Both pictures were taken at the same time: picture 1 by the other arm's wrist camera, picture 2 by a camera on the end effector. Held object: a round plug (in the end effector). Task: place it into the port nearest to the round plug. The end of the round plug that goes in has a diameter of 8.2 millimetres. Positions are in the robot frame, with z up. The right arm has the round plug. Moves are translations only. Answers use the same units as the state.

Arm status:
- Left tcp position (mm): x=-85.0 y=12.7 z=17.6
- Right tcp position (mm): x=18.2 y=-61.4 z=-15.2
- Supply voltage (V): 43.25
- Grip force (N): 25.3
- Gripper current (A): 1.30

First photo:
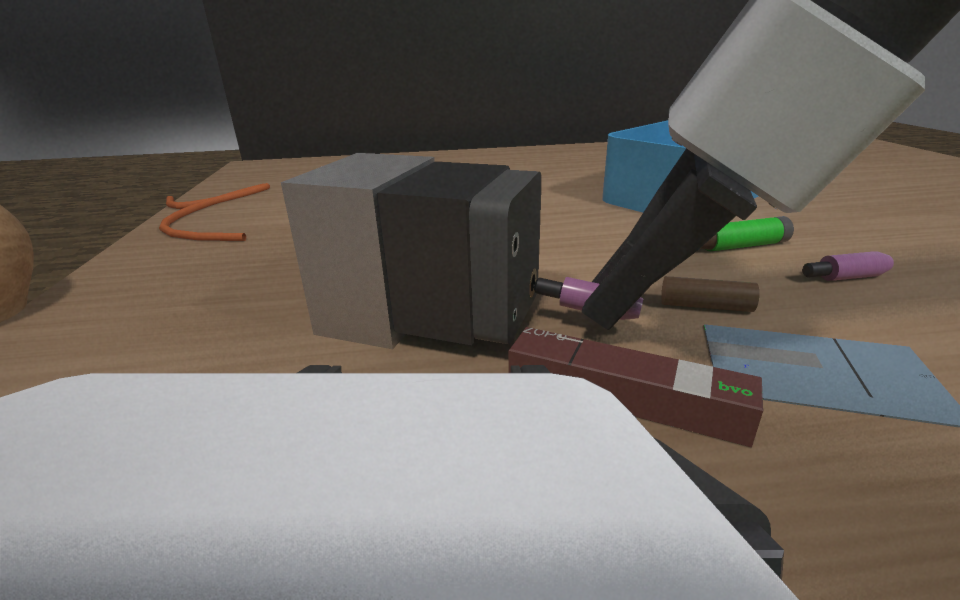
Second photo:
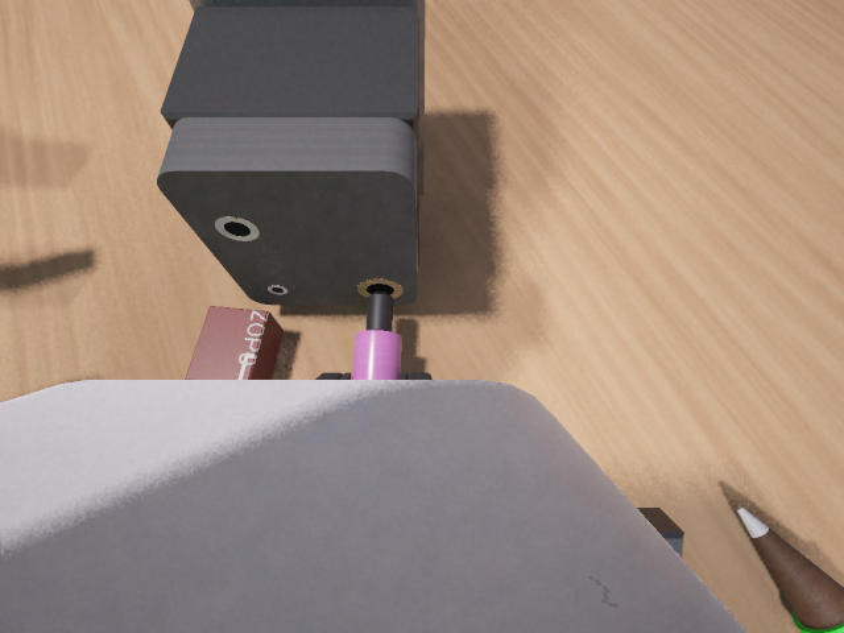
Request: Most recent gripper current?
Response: 1.30 A
